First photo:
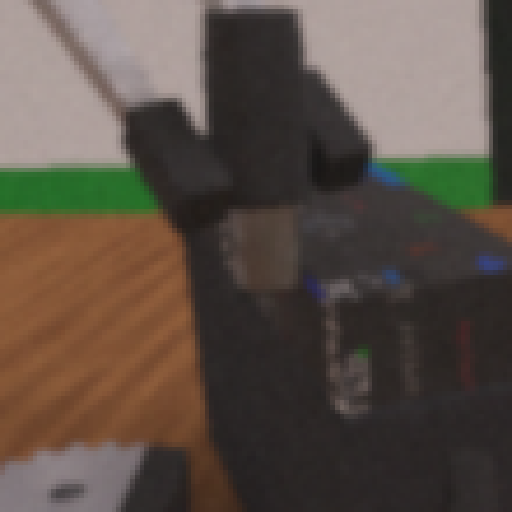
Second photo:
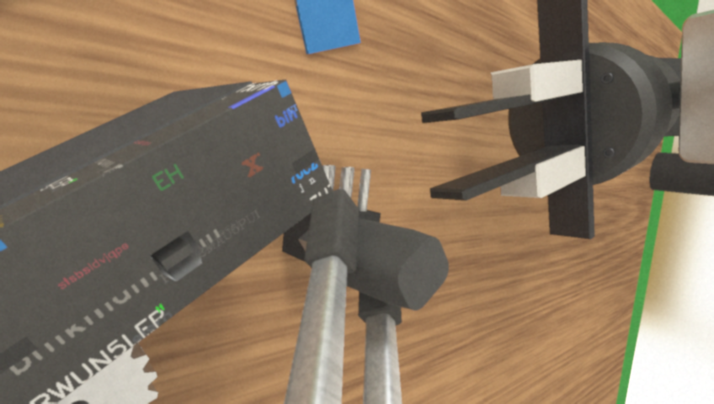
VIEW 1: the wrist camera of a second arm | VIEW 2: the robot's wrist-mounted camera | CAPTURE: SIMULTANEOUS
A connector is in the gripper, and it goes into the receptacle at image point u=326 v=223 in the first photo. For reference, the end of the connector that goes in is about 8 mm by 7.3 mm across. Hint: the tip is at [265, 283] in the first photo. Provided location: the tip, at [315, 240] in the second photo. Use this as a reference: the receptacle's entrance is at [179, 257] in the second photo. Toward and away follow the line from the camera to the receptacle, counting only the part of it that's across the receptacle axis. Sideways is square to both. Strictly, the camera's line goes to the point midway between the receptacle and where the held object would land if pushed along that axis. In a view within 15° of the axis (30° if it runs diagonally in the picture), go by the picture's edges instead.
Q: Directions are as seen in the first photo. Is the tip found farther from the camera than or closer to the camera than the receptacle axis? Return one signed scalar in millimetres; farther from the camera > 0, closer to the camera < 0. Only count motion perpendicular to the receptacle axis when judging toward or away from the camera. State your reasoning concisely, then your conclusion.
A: The first photo: tip at [265, 283], receptacle at [326, 223]
The second photo: tip at [315, 240], receptacle at [179, 257]
Let g be the gap along the axis, d the offset away from the first photo's camera, and s the offset to the right in the first photo
s ≈ -10.1 mm
In the first photo it looks -7.6 mm out along the axis: 0.97 g + 0.24 d + 0.01 s = -7.6
In the second photo it looks -22.8 mm across the axis (down is positive): 0.87 d - 0.5 s = -22.8
Solving: g = 0.2 mm, d = -32.0 mm
=> -32.0

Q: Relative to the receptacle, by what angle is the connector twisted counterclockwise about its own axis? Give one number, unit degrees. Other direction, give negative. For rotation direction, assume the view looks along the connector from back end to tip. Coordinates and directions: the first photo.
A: +3

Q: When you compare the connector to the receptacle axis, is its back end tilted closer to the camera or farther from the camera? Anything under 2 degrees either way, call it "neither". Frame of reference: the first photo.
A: neither

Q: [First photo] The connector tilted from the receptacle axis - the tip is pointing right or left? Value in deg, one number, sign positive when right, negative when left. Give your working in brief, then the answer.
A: Tip at [265, 283]
30 mm back along its center line: [253, 65]
If it were straight, that would be at [240, 66]
The difference has a component of 12.5 px right
At about 7.65 px/mm, that's 12.5 / 7.65 = 1.6 mm
Its back end leans asin(1.6 / 30) = 3° that way, so its tip points left
=> -3
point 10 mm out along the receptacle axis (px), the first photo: [320, 163]
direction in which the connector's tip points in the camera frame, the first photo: [0.02, 0.95, 0.30]
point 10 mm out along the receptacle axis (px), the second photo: [197, 271]
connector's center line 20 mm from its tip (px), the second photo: [366, 255]
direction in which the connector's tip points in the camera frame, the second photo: [-0.64, -0.11, 0.76]
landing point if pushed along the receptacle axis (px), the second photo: [314, 239]
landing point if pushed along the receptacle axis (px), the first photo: [265, 286]
